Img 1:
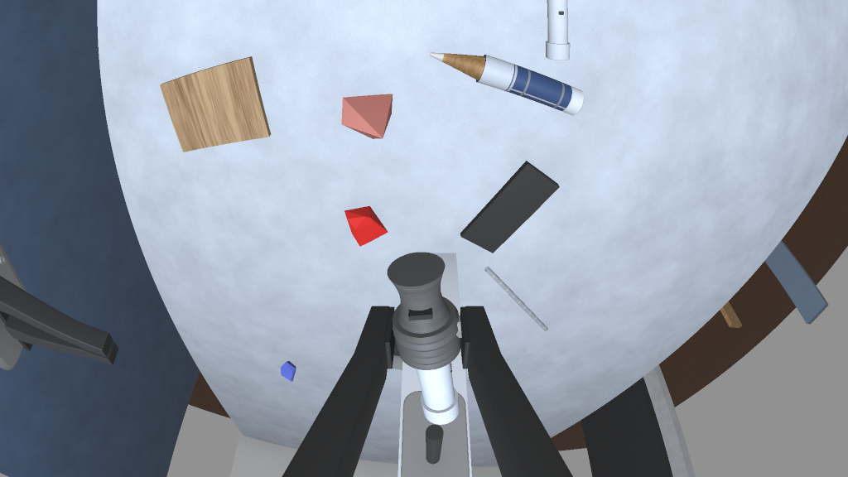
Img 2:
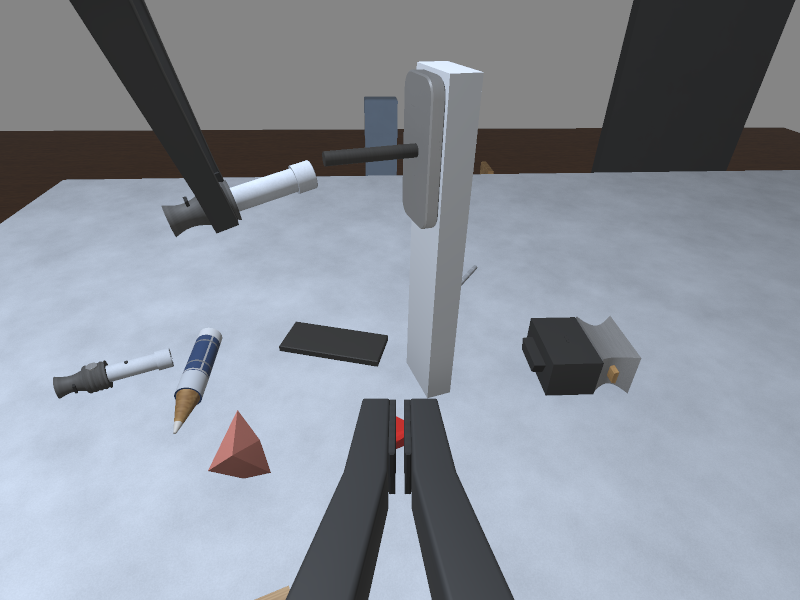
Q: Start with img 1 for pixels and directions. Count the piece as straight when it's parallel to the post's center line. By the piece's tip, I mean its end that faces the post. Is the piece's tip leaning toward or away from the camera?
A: It's leaning toward the camera.
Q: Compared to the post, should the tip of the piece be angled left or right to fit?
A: Left.
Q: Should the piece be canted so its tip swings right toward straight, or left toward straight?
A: Left
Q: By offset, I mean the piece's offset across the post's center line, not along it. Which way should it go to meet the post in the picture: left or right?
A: Left
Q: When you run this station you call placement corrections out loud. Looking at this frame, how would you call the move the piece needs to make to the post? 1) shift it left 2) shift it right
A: 1
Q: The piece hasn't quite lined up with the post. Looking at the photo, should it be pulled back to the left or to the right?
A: It should be pulled back to the left.
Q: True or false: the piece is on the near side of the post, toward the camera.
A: False
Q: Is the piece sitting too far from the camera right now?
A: Yes
